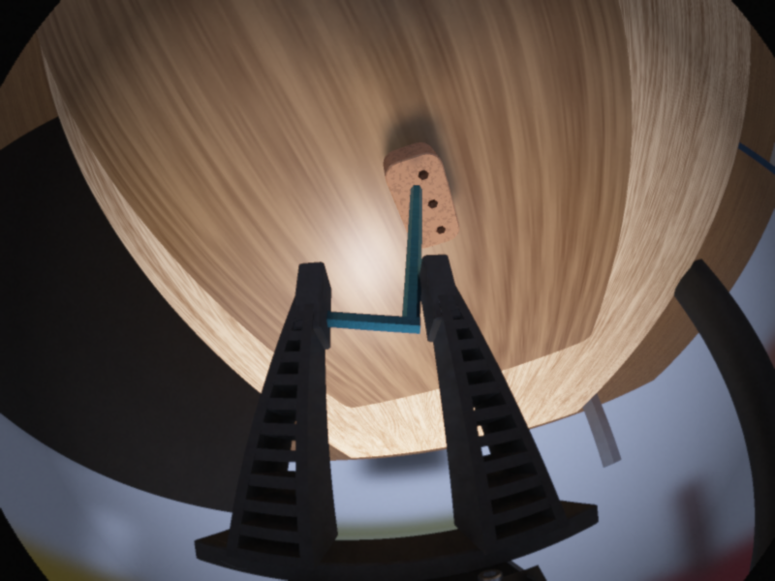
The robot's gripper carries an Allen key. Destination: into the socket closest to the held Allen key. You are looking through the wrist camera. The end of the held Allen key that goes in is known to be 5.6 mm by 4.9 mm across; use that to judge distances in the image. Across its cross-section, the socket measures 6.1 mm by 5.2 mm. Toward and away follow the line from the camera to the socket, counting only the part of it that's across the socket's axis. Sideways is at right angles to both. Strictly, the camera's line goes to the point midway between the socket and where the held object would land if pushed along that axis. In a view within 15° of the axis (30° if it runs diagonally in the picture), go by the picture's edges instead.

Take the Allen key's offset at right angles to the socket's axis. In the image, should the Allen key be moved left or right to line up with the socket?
Right
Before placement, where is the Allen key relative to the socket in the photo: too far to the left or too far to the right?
It's too far to the left.
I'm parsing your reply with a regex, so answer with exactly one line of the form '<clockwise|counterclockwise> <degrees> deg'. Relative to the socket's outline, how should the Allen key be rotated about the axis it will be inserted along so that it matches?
counterclockwise 20 deg
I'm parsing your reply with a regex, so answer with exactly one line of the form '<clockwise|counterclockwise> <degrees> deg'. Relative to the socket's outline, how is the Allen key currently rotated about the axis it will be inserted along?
clockwise 20 deg
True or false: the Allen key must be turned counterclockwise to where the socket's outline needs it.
True
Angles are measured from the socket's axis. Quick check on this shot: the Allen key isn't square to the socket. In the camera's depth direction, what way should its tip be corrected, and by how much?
Away from the camera, 5°
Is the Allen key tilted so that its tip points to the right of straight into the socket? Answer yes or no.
yes
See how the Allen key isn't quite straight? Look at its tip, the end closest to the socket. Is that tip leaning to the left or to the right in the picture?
Right
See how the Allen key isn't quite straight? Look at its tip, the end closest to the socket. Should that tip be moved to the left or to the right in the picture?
Left
